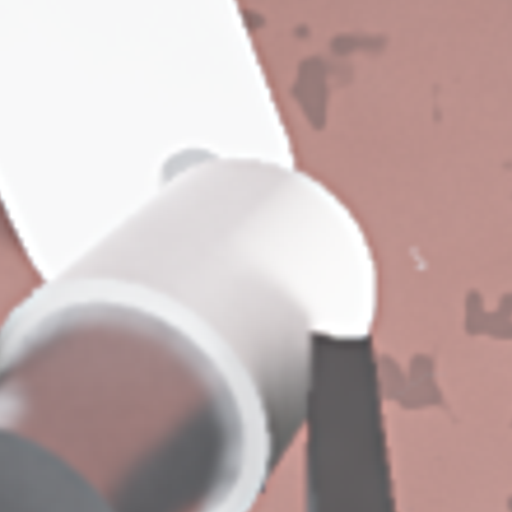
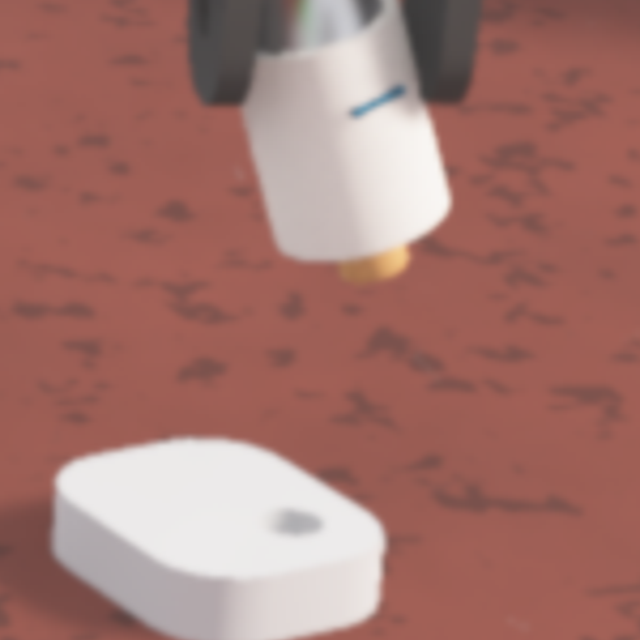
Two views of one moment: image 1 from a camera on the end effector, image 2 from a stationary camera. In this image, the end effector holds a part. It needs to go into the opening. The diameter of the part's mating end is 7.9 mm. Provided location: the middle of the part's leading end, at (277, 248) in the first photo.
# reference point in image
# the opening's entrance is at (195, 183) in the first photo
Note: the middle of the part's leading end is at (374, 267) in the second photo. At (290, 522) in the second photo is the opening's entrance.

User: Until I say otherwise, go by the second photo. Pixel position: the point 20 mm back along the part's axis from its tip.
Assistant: (333, 109)
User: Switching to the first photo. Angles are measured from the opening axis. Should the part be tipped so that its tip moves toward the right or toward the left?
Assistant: Its tip should move toward the left.
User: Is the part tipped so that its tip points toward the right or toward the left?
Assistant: Its tip points toward the right.
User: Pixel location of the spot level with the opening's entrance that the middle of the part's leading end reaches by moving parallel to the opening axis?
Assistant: (281, 140)
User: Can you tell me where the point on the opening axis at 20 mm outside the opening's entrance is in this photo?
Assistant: (179, 259)
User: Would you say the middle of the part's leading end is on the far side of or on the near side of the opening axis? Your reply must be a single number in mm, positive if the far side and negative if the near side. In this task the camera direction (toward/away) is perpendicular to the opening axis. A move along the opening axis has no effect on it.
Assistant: -5.9
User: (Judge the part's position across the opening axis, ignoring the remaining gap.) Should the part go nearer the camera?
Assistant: No
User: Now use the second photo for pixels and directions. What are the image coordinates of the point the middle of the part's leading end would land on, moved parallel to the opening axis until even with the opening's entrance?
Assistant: (356, 503)
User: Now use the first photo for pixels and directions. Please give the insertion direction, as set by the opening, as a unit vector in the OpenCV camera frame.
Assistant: [0.02, -0.44, 0.90]
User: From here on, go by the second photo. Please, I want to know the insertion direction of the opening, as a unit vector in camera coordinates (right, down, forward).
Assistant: [-0.07, 0.98, 0.16]
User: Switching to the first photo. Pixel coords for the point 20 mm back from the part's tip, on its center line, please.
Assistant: (186, 349)
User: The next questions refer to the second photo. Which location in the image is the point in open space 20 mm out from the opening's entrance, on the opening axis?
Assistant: (303, 356)
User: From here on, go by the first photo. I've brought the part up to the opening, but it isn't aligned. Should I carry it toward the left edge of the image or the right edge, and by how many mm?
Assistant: The left edge, 8.4 mm
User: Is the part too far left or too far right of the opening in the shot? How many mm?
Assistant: Right, 8.4 mm
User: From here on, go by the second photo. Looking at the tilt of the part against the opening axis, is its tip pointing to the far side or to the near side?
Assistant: Far side
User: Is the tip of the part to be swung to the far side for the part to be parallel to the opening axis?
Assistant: No
